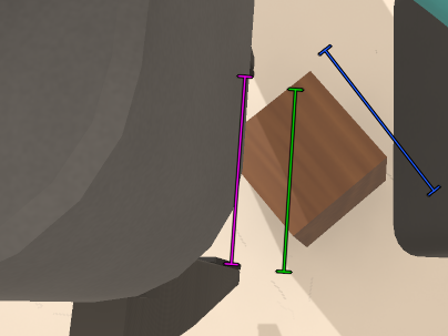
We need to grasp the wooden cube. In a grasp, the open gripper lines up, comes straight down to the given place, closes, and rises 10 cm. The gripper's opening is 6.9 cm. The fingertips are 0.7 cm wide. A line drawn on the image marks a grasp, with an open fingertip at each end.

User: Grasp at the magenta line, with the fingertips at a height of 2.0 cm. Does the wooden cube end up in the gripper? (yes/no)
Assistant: no
